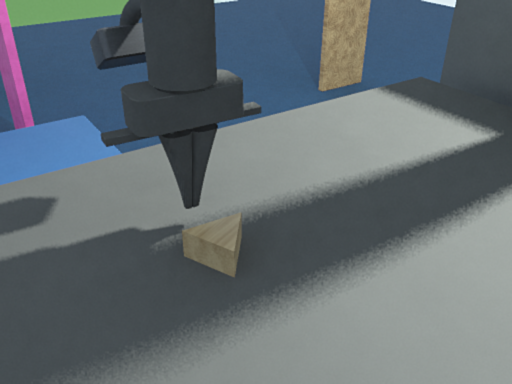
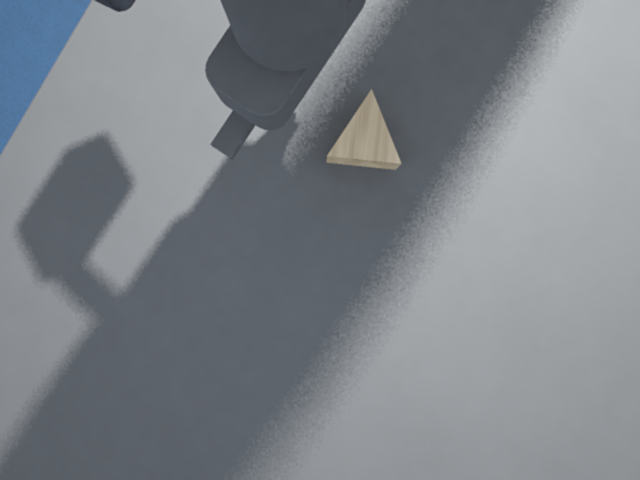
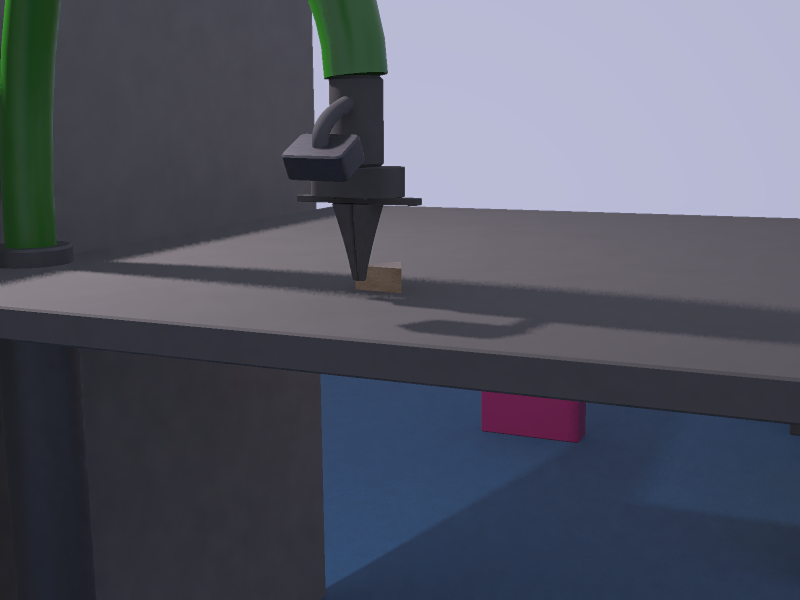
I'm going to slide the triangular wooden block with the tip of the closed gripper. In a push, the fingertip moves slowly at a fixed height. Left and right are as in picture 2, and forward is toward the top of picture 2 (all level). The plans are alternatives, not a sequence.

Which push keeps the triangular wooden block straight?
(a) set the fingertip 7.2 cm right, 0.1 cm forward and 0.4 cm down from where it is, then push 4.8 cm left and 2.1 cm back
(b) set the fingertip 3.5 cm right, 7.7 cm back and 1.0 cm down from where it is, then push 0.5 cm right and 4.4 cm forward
(b)

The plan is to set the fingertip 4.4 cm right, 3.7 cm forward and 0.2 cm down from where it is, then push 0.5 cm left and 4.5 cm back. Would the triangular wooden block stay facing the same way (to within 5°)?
No.

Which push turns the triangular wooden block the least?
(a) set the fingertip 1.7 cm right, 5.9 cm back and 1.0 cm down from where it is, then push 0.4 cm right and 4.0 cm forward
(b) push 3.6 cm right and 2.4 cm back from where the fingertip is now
(b)

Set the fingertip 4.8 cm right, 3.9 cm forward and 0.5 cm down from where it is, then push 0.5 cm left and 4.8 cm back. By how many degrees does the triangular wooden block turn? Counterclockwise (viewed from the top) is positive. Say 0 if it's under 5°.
0

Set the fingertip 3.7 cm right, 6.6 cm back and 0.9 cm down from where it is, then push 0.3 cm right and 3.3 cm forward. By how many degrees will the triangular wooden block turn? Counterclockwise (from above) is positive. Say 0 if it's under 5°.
0
